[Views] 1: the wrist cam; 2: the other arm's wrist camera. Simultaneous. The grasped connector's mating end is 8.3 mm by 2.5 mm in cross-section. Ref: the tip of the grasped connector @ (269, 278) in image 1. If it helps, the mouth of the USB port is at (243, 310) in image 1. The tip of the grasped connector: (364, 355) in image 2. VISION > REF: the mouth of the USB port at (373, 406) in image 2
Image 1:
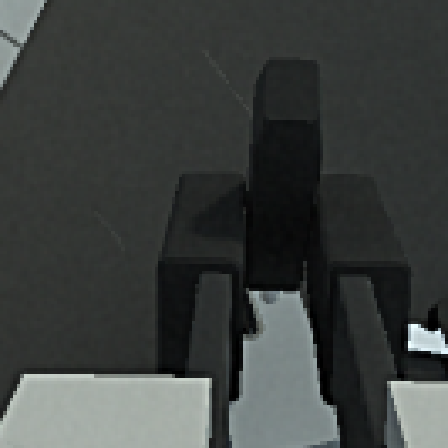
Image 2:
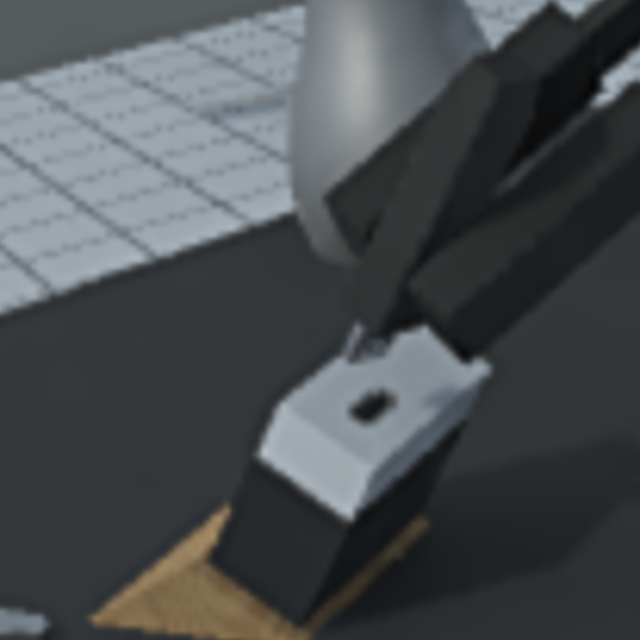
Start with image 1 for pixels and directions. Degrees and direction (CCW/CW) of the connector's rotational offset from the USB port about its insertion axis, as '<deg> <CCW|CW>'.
16 CW
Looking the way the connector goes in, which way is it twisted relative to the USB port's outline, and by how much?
Clockwise, 16°
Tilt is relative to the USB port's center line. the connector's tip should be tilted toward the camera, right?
yes
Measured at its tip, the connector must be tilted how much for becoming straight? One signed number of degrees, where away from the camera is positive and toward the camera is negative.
-4°
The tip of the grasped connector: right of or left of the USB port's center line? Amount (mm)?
right, 3.7 mm
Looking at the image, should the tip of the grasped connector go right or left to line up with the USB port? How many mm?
left, 3.7 mm
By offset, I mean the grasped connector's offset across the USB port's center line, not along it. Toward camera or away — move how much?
1.7 mm toward the camera.
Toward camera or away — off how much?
1.7 mm away from the camera.
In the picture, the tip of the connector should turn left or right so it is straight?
right
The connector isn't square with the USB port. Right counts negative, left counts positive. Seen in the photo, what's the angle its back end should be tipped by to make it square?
2°
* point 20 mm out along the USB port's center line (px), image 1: (244, 238)
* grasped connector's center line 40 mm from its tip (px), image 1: (287, 129)
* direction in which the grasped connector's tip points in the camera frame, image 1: [-0.02, 0.48, 0.88]
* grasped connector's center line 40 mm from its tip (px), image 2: (480, 118)
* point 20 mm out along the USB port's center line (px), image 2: (423, 299)
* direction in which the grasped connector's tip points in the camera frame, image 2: [-0.43, 0.75, 0.51]
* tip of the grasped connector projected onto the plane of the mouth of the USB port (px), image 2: (348, 391)
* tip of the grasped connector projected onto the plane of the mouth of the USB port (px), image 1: (268, 302)
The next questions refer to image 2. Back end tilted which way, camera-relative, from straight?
Away from the camera.
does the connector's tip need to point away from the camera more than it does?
yes
